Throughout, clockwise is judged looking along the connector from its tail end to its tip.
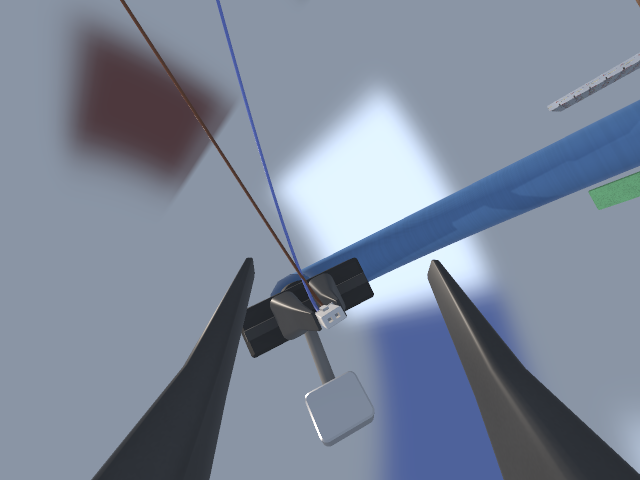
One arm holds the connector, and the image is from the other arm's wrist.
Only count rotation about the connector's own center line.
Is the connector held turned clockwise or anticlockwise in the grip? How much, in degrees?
4.9° clockwise
